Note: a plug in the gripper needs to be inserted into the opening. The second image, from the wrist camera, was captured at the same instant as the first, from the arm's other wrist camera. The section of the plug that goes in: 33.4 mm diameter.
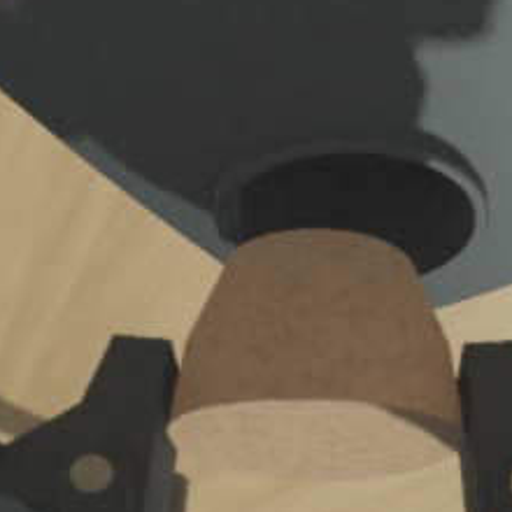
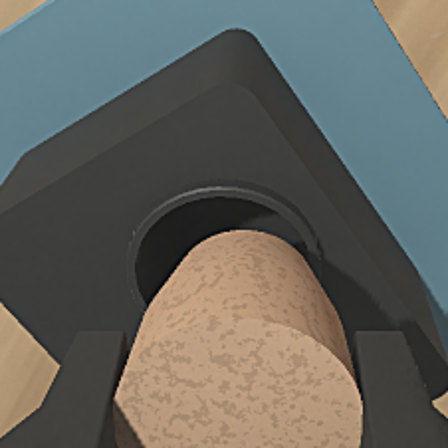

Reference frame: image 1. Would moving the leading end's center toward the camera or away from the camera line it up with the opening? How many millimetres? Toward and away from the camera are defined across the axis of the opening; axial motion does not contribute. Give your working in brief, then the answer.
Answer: Image 1: leading end at (319, 276), opening at (351, 228)
Image 2: leading end at (244, 291), opening at (223, 273)
Let g be the gap along the axis, d the offset away from image 1's camera, and s the offset to the right in image 1
s ≈ -4.2 mm
In image 1 it looks 6.7 mm out along the axis: 0.83 g + 0.55 d + 0.01 s = 6.7
In image 2 it looks 2.7 mm out along the axis: 0.68 g - 0.73 d + 0.06 s = 2.7
Solving: g = 6.7 mm, d = 2.2 mm
Answer: toward, 2.2 mm
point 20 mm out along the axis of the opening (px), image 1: (351, 358)
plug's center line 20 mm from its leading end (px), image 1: (316, 413)
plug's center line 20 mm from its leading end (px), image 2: (239, 393)
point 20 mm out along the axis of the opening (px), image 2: (215, 367)
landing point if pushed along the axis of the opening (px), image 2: (245, 264)
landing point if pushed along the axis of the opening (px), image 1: (320, 236)
